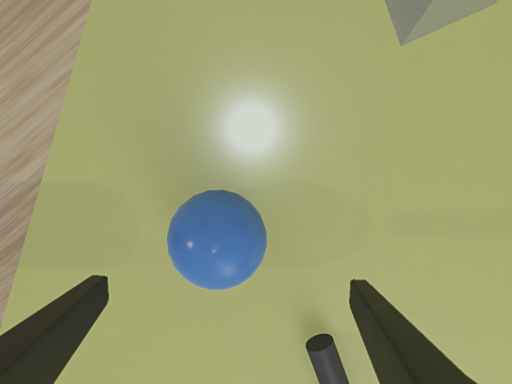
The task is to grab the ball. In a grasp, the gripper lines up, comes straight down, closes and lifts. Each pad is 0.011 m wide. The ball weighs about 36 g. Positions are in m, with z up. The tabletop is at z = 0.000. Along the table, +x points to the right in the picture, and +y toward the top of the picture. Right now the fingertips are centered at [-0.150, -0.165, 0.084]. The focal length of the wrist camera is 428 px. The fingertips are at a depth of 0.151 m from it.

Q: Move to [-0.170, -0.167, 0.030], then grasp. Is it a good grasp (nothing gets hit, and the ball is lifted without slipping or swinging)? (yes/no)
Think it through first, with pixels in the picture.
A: Open fingertips: [104, 242] and [283, 245]
Their height above the table: 0.030 m
Way in: clear.
The fingers overlap it by 0.018 m from their tips.
Width at the pads: 0.046 m
Once gripped, the pads press on it about 10° from head-on.
Weight: about 36 g
Center of mass: [217, 239], 0.001 m horizontally from the middle of where it's gripped
The pads can hold that.
Answer: yes

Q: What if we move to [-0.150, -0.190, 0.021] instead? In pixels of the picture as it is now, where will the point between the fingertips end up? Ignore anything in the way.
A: [238, 282]

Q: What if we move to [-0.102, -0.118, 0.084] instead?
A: [374, 155]

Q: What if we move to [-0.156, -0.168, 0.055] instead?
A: [219, 264]

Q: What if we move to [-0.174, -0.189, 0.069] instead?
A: [171, 328]

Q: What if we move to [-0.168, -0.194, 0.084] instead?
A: [180, 361]

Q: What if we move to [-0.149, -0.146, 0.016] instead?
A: [240, 195]

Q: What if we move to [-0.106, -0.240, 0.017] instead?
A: [321, 365]
